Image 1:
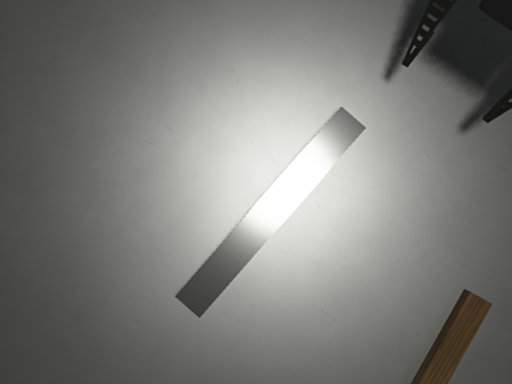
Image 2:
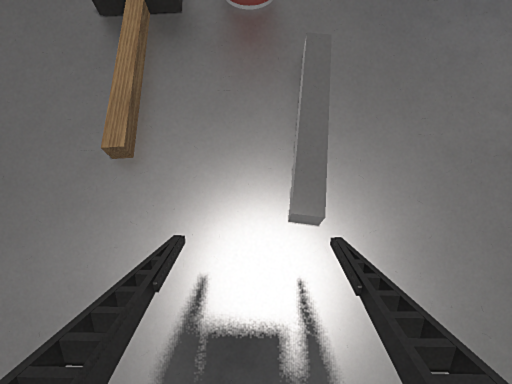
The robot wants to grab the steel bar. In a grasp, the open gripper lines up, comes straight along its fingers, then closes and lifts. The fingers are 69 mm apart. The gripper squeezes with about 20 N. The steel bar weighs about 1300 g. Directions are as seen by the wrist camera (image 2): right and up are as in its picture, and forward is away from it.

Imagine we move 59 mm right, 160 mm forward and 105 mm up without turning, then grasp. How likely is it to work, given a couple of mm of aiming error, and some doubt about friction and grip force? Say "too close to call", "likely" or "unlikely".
likely
